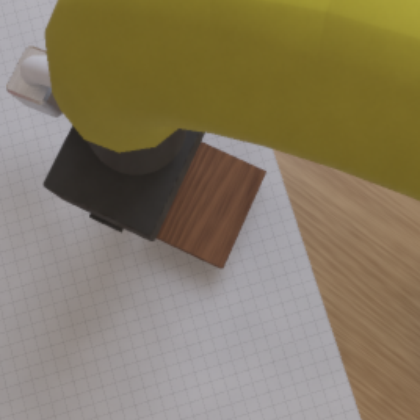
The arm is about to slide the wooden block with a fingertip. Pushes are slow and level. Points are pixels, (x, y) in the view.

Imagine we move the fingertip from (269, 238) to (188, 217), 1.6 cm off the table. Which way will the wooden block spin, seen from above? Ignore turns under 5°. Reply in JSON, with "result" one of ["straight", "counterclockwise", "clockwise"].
{"result": "clockwise"}
